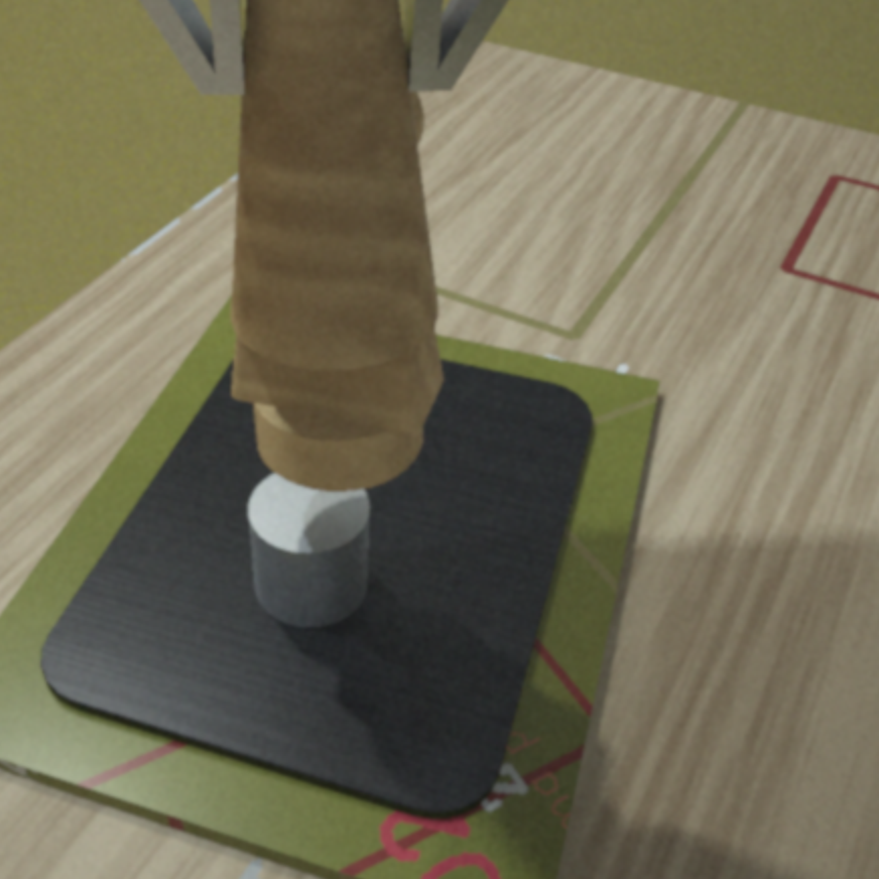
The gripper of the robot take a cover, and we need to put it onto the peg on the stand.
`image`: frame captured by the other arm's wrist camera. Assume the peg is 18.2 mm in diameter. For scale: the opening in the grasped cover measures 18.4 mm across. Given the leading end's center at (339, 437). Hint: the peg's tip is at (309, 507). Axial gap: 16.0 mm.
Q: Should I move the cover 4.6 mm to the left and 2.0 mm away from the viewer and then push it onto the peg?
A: Not yet. Tilt the cover's rear end 3° toward the viewer, pivoting on its leading end. Then make that move, and slide it straight on.
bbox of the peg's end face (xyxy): [248, 465, 369, 552]
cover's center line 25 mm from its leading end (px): (333, 283)
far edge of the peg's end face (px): (309, 465)
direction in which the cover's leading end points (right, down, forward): [0.03, 0.77, 0.64]
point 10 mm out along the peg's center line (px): (307, 459)
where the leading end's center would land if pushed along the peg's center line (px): (339, 516)
